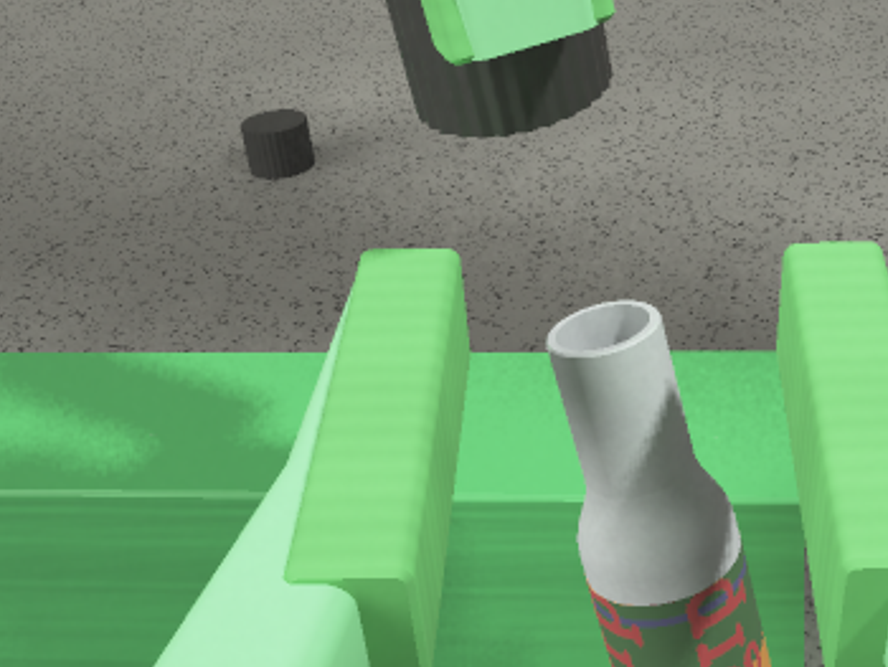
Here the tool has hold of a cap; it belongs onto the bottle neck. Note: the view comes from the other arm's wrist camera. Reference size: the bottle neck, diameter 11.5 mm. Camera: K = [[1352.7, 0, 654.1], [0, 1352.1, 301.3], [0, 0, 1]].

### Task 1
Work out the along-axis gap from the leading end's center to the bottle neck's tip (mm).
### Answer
25

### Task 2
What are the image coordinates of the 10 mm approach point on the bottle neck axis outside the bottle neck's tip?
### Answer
(577, 233)

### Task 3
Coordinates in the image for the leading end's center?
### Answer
(514, 89)

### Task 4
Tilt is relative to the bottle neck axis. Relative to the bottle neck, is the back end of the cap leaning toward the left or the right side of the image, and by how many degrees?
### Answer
Toward the right side, 2 degrees

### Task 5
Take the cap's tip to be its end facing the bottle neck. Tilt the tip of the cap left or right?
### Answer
Right

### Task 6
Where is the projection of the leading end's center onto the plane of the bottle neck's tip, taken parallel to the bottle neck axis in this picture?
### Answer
(581, 334)

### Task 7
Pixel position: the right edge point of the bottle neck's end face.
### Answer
(659, 311)

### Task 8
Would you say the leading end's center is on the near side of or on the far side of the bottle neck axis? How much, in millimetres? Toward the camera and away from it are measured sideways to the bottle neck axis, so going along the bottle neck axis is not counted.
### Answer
0 mm

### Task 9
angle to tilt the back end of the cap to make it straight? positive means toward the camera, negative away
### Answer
-11°

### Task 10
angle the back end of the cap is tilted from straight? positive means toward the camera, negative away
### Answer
+11°

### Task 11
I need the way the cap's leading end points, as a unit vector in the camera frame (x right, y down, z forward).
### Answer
[0.15, 0.81, 0.57]

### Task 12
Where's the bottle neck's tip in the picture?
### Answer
(602, 326)
